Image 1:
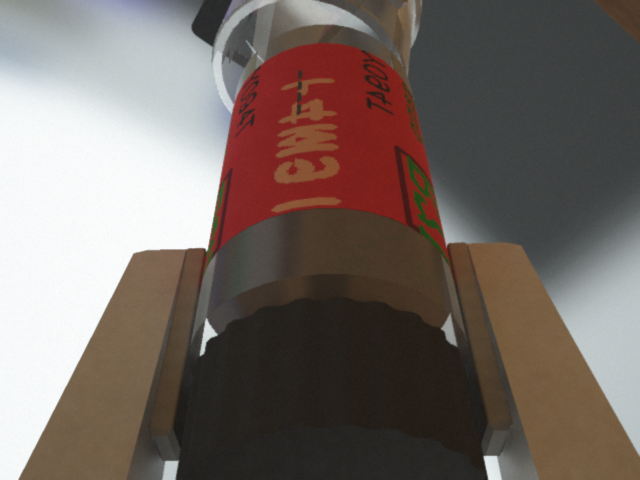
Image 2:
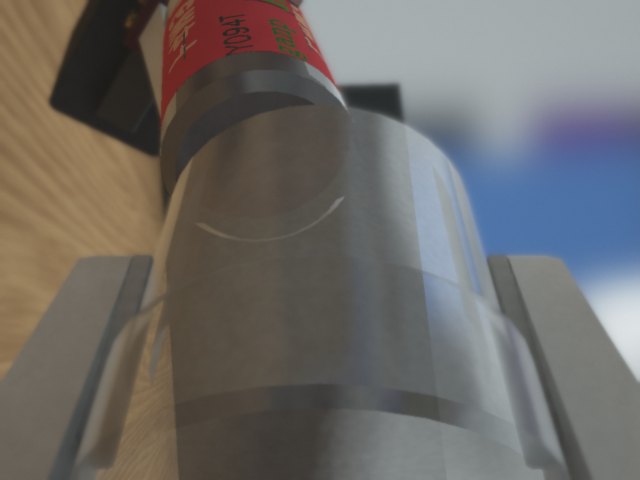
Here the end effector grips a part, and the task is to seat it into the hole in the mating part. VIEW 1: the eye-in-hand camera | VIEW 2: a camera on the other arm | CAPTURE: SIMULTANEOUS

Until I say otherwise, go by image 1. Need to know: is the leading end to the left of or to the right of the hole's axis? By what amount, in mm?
3.6 mm right
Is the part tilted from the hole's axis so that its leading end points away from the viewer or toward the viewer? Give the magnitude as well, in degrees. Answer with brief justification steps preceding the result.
Leading end at (323, 102)
50 mm back along its center line: (328, 355)
If it were straight, that would be at (259, 379)
The difference has a component of 31.8 px toward the viewer
At about 4.42 px/mm, that's 31.8 / 4.42 = 7.2 mm
Its back end leans asin(7.2 / 50) = 8° that way, so its leading end points away from the viewer
Answer: 8° away
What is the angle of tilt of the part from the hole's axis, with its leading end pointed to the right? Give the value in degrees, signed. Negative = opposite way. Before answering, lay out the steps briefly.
Leading end at (323, 102)
50 mm back along its center line: (328, 355)
If it were straight, that would be at (259, 379)
The difference has a component of 57.5 px to the right
At about 9.26 px/mm, that's 57.5 / 9.26 = 6.2 mm
Its back end leans asin(6.2 / 50) = 7° that way, so its leading end points to the left
Answer: -7
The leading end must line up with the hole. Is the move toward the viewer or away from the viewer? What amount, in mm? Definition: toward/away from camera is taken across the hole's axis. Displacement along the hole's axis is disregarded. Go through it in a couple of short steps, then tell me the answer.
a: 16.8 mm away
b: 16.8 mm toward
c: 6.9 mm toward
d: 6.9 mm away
Image 1: leading end at (323, 102), hole at (307, 82)
Image 2: leading end at (264, 171), hole at (320, 233)
Let g be the gap along the axis, d the offset away from image 1's camera, and s the offset to the right in image 1
s ≈ 3.6 mm
In image 1 it looks 2.4 mm out along the axis: 0.6 g + 0.8 d - 0.02 s = 2.4
In image 2 it looks 8.6 mm out along the axis: 0.67 g - 0.3 d - 0.68 s = 8.6
Solving: g = 13.4 mm, d = -6.9 mm
Answer: d
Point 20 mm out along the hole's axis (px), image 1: (288, 154)
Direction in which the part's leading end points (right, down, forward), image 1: [-0.01, -0.69, 0.73]
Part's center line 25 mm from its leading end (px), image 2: (247, 92)
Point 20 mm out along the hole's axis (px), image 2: (320, 142)
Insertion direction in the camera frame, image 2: [0.00, 0.68, -0.74]
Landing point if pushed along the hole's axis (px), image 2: (257, 236)
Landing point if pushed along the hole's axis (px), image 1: (334, 55)
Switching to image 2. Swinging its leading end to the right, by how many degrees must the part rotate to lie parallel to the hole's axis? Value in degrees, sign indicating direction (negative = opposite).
-10
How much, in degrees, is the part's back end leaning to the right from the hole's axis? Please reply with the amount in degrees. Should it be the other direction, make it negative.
-10
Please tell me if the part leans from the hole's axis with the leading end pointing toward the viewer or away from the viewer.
Toward
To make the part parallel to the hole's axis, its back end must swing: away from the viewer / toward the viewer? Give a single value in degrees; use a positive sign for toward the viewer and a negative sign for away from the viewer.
4
